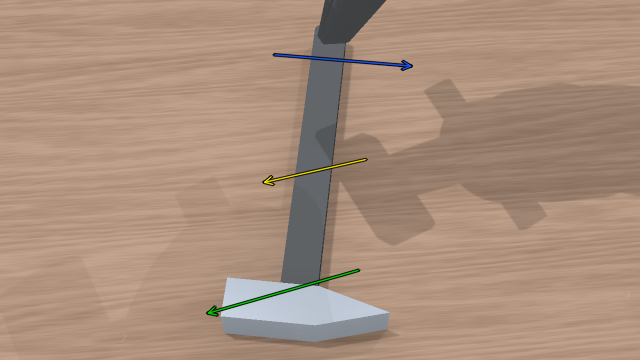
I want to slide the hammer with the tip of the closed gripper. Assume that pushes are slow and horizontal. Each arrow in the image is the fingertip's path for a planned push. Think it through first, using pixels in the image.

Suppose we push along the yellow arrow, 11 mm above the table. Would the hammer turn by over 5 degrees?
Center of mass: (294, 290)
Path: (365, 159) to (264, 182)
Looking along the push, its line passes 74 mm right of the center of mass.
Pushing on the right turns it counterclockwise.
Answer: Yes
